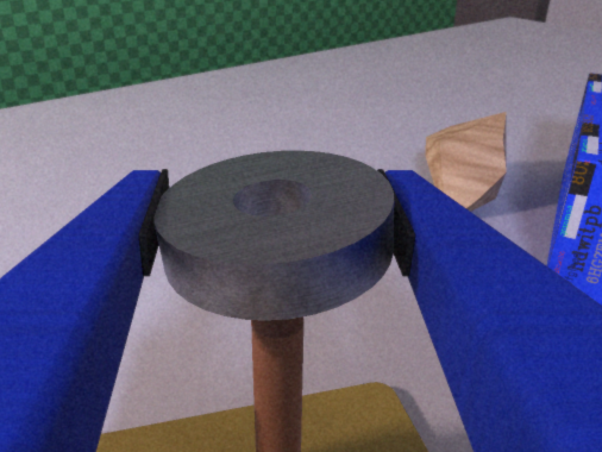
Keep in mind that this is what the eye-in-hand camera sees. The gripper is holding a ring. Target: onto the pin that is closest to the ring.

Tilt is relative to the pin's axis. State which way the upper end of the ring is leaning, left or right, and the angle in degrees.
Left, 5 degrees
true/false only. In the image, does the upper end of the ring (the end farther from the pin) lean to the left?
true
